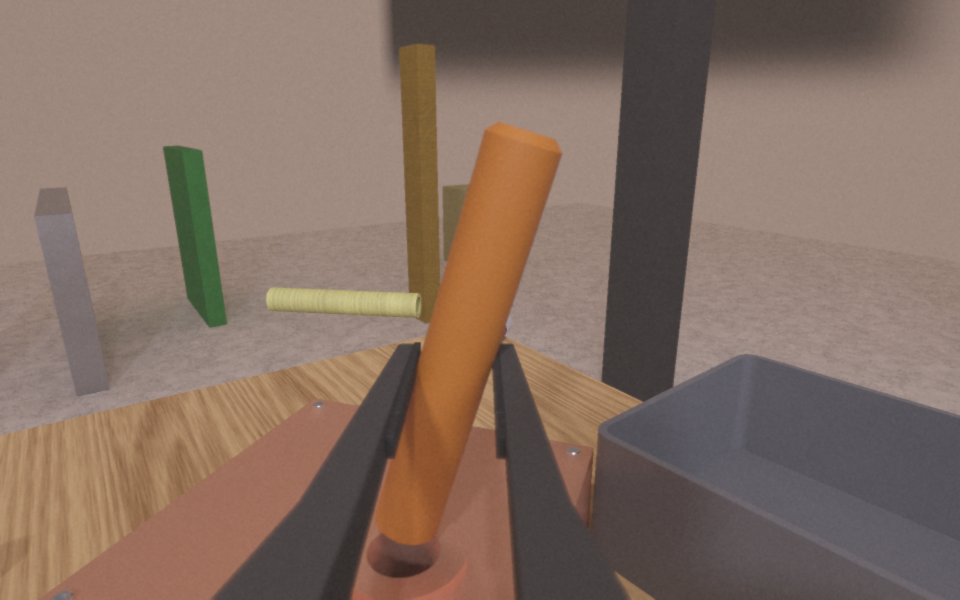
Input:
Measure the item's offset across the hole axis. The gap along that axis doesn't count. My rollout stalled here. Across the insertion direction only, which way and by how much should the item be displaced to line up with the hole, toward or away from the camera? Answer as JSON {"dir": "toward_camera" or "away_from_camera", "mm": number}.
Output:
{"dir": "toward_camera", "mm": 3}
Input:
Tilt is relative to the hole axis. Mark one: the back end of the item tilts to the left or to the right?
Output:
right
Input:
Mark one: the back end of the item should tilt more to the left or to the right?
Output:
left
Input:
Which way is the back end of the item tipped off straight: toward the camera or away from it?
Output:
The back end is tipped toward the camera.
